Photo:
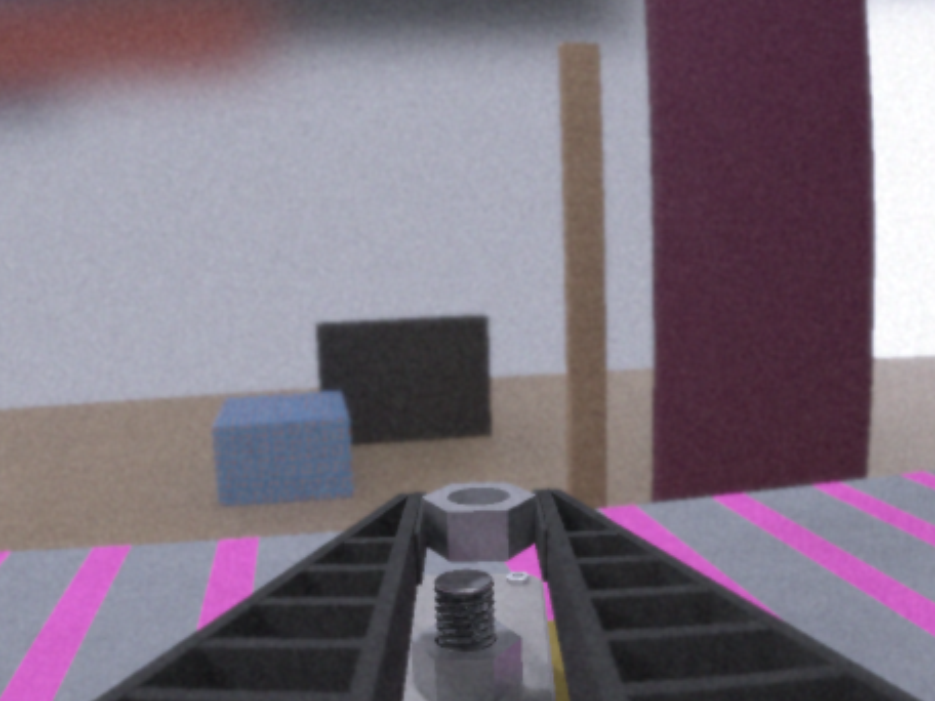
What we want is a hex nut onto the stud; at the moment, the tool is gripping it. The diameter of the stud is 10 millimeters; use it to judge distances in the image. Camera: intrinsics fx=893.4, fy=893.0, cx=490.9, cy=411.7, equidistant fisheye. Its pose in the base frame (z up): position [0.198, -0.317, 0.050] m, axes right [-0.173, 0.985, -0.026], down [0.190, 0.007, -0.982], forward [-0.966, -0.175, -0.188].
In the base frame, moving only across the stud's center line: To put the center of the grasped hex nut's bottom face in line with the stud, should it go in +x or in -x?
+x
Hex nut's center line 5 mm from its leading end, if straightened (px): (479, 516)
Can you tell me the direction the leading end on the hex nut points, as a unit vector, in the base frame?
[0.00, 0.00, -1.00]
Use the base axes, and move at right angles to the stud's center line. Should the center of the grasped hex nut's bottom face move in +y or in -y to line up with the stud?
-y
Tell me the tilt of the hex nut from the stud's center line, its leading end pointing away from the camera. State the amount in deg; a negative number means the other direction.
0.0
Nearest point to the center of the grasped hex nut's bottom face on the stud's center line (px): (462, 554)
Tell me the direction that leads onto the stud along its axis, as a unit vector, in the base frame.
[0.00, 0.00, -1.00]
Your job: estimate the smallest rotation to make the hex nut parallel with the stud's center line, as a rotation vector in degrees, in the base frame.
[0, 0, 0]
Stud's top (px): (463, 579)
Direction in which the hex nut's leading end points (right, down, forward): [0.03, 0.98, 0.19]
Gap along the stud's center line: 4.3 mm
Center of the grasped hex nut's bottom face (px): (480, 545)
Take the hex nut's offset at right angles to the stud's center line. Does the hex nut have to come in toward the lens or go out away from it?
in
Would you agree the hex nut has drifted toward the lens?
No
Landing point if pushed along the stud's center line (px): (480, 570)
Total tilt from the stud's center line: 0.0°
